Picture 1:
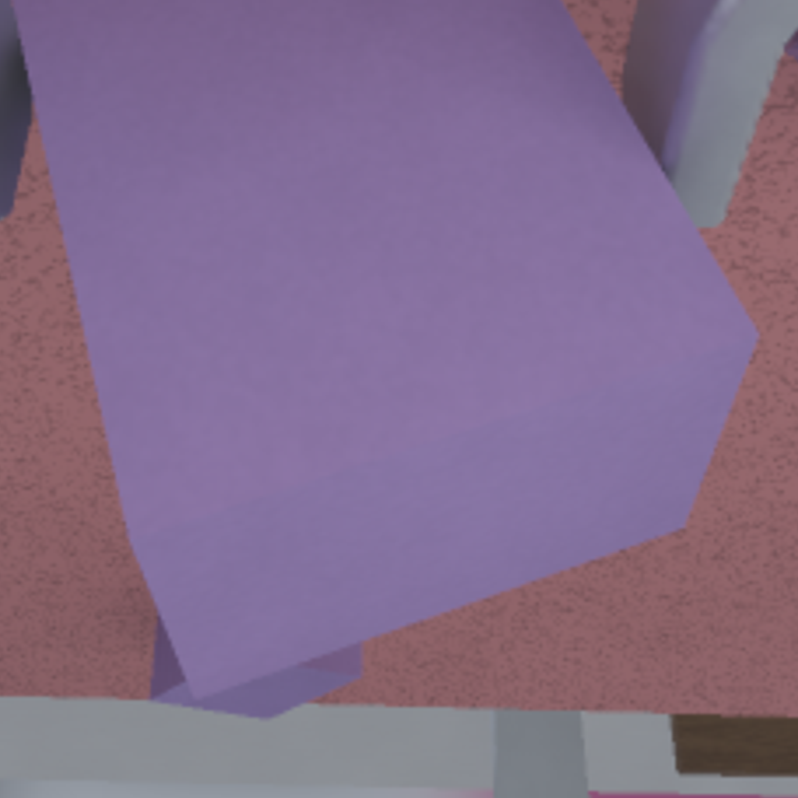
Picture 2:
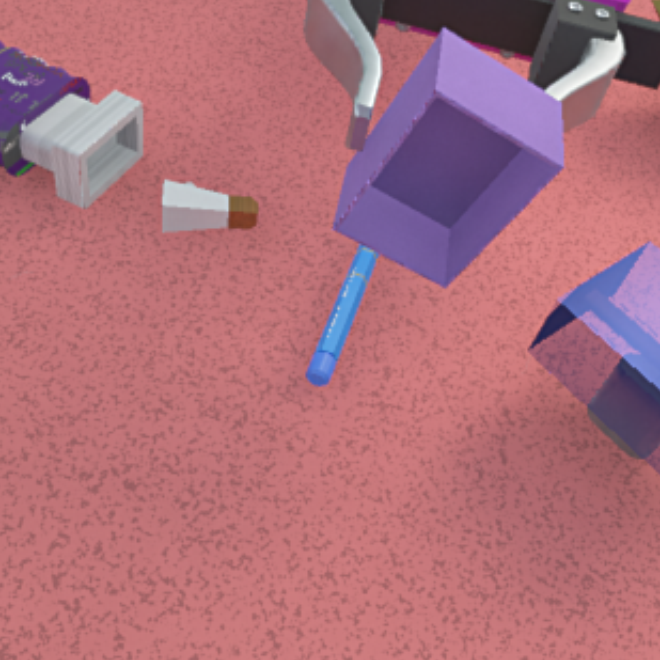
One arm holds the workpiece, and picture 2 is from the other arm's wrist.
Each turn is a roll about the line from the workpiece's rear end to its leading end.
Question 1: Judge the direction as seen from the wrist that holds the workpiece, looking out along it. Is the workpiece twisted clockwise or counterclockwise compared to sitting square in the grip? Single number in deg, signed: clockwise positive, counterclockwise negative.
-18
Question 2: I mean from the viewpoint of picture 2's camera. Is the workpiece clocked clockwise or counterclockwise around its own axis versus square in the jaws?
Clockwise
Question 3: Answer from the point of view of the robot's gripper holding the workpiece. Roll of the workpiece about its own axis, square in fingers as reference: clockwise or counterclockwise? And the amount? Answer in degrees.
Counterclockwise, 18°
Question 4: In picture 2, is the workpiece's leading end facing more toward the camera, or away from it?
Toward
